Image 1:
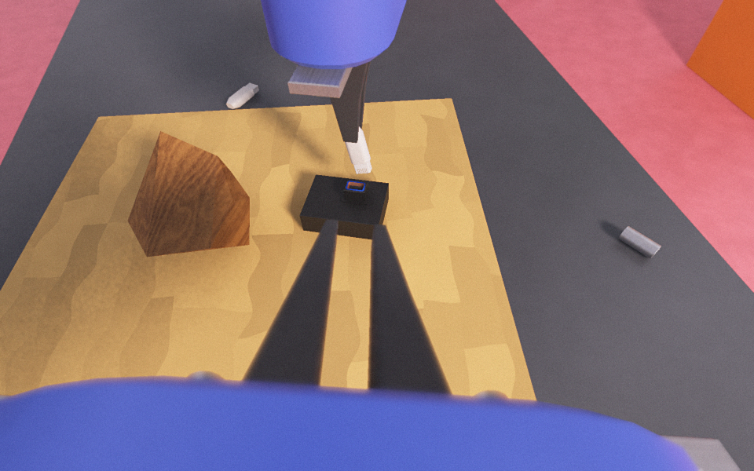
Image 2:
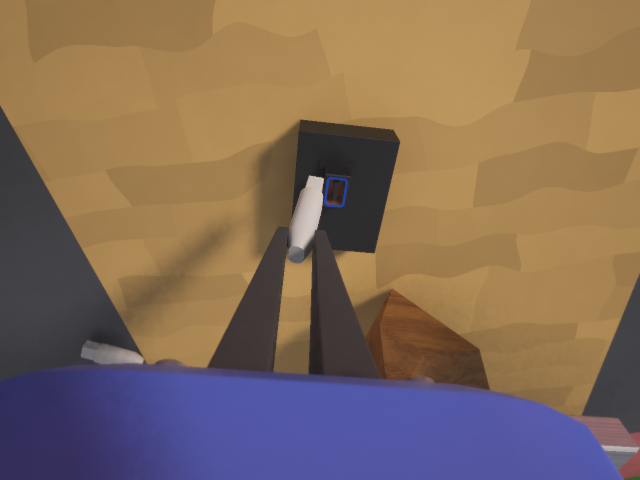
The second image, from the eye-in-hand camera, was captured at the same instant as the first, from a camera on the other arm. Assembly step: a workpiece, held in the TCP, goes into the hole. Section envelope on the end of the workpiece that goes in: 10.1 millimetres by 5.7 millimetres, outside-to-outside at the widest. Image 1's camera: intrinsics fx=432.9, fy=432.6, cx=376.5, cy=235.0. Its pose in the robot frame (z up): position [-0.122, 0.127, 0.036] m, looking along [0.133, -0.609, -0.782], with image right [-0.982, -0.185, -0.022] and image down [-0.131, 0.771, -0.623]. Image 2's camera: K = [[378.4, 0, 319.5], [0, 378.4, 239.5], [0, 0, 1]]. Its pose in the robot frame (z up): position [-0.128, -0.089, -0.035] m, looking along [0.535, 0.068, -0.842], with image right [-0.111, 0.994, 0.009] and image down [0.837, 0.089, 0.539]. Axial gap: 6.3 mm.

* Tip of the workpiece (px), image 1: [364, 171]
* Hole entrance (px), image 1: [355, 186]
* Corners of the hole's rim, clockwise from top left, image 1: [348, 181], [364, 183], [362, 190], [346, 188]
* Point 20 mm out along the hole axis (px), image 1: [353, 163]
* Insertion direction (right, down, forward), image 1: [0.02, 0.62, 0.78]
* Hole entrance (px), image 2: [335, 192]
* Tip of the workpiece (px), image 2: [315, 187]
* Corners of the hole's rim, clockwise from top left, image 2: [329, 179], [345, 180], [341, 205], [325, 204]
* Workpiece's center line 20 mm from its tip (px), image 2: [305, 223]
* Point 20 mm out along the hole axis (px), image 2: [338, 217]
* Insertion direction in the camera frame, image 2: [-0.01, -0.54, 0.84]
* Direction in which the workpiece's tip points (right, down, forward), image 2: [0.16, -0.71, 0.69]
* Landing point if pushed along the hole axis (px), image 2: [315, 180]
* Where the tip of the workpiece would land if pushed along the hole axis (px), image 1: [364, 177]
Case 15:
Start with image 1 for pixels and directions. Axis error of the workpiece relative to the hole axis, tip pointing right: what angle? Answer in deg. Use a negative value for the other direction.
11
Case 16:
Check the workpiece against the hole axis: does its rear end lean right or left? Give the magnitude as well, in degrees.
Left, 11°
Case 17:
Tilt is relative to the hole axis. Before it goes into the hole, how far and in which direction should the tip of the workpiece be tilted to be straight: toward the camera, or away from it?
12° away from the camera
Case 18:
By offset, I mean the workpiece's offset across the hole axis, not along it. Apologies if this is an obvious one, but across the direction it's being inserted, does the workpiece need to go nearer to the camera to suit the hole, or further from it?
nearer
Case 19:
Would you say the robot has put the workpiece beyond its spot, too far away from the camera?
Yes
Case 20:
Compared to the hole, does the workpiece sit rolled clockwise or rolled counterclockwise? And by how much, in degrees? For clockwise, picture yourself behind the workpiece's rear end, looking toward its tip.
0°
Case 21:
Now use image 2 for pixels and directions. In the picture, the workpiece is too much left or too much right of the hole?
Too much left
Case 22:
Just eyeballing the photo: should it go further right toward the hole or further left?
It should go further right.
